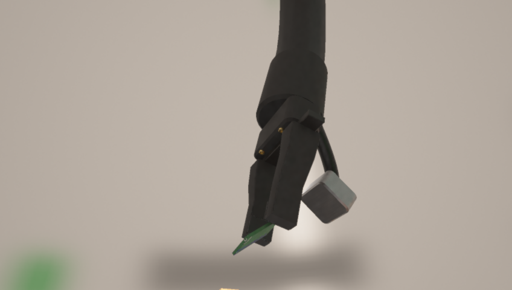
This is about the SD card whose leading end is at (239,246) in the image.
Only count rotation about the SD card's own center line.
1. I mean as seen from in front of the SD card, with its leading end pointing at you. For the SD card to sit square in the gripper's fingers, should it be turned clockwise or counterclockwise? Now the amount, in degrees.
clockwise, 7.9°

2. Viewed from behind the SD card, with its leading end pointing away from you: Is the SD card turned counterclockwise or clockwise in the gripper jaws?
clockwise
